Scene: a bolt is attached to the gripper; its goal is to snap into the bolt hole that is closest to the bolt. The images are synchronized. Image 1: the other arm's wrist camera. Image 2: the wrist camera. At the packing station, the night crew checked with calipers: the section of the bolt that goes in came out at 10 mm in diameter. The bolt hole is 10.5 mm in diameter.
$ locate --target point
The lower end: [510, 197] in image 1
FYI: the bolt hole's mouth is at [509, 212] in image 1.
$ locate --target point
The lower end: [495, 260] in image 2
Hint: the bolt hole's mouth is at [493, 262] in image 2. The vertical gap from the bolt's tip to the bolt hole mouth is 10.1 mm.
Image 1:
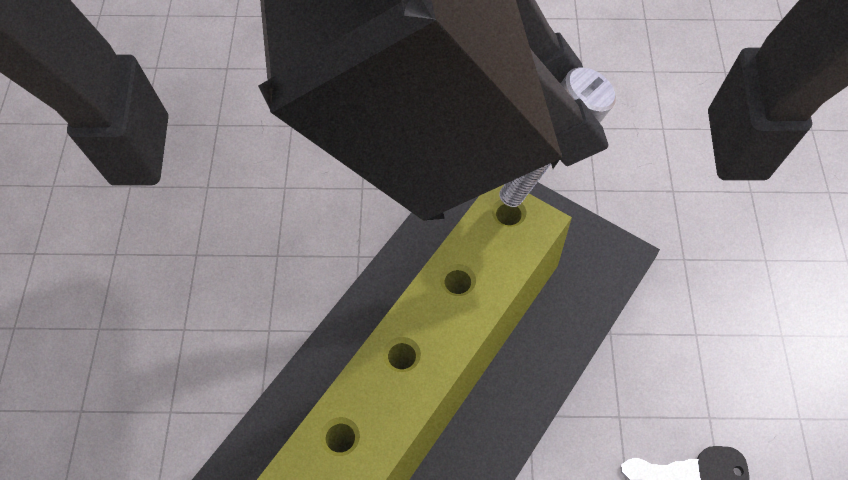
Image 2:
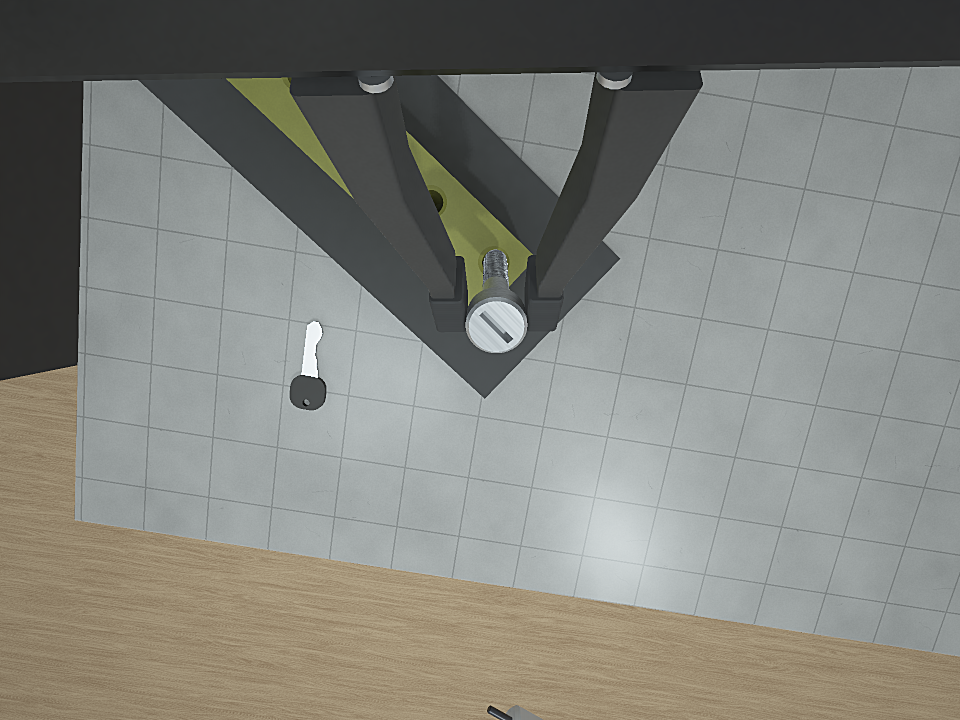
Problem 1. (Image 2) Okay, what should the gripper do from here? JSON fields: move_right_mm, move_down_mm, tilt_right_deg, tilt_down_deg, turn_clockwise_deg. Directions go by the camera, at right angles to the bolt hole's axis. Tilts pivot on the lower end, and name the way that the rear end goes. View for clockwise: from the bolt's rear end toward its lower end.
{"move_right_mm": -0.7, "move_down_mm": 0.4, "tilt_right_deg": 0, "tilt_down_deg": -20, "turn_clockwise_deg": 0}
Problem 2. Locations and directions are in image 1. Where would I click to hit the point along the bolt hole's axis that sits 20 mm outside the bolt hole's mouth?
[513, 184]
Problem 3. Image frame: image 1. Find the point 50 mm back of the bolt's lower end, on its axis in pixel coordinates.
[568, 118]
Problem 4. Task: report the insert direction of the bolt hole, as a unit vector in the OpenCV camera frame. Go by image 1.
[0.00, 0.50, 0.87]
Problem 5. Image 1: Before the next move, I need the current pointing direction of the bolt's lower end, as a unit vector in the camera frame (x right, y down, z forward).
[-0.33, 0.51, 0.79]
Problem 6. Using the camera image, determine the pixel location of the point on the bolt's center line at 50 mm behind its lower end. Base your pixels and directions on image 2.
[496, 306]
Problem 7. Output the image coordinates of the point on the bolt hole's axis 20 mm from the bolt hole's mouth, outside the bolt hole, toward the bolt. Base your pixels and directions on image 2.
[493, 260]
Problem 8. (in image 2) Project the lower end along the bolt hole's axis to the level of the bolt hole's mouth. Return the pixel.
[495, 261]
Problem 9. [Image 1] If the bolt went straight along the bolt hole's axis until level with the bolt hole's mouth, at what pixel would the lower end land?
[507, 210]
